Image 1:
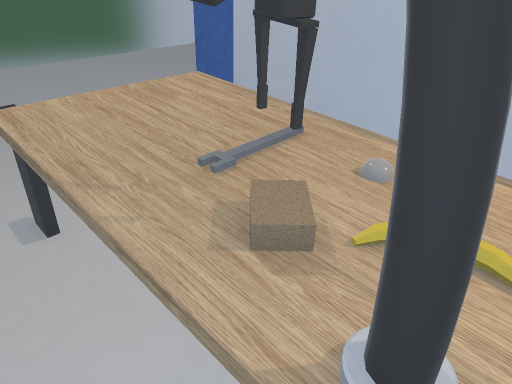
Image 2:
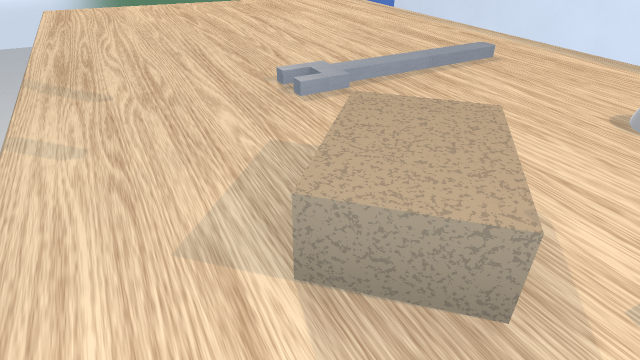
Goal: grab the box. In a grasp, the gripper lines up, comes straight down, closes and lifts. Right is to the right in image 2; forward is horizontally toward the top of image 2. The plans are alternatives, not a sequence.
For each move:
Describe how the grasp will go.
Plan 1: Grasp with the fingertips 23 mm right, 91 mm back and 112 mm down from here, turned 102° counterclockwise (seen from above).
It slips out as the fingers close.
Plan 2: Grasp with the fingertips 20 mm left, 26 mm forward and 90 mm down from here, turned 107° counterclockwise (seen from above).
The fingers miss it, and close on air.
